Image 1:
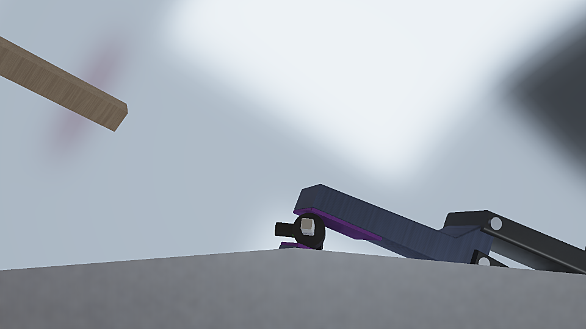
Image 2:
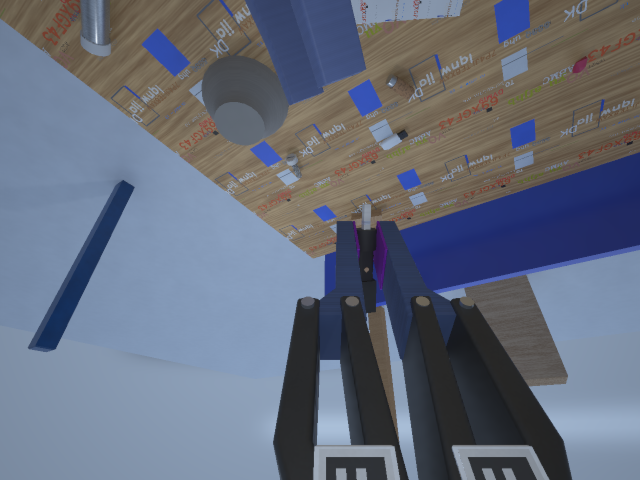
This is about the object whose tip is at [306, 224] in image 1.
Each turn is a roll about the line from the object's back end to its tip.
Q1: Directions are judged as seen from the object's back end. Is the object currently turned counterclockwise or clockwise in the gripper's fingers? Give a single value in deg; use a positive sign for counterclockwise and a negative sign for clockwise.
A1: -15.1
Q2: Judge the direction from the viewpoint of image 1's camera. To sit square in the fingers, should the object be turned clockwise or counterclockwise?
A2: Clockwise
